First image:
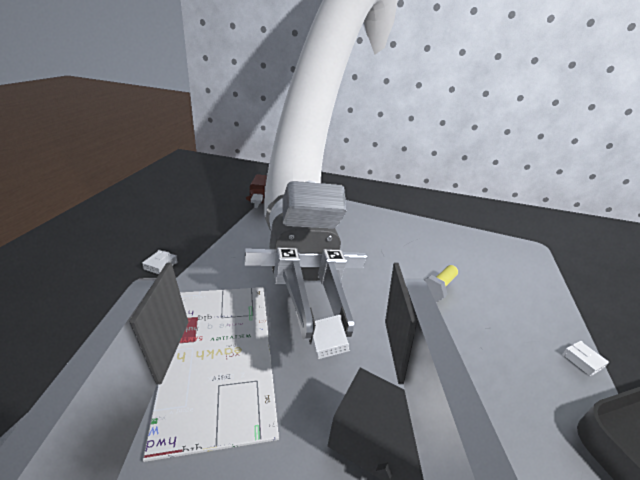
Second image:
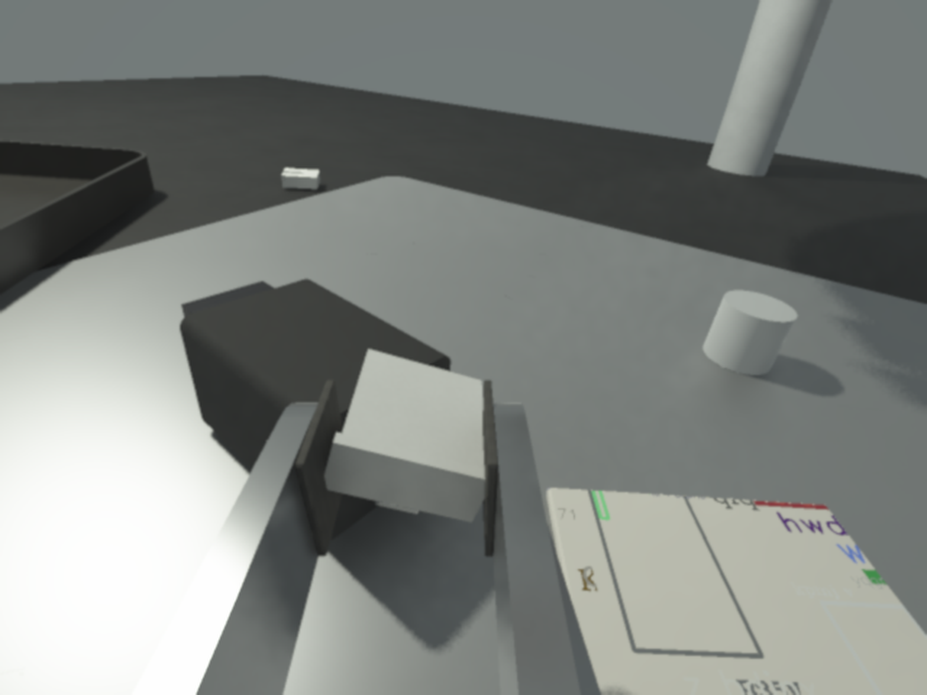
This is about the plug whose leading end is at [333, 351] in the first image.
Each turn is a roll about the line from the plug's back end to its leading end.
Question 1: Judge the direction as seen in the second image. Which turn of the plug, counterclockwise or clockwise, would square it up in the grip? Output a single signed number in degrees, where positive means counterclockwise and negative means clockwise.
19
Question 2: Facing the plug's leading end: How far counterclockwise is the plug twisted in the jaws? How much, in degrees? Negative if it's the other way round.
19
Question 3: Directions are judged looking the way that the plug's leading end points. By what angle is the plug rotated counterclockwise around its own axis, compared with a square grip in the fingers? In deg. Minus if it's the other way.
-19
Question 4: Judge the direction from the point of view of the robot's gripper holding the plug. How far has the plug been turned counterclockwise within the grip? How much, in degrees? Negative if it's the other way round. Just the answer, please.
-19
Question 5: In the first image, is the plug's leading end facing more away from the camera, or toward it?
toward
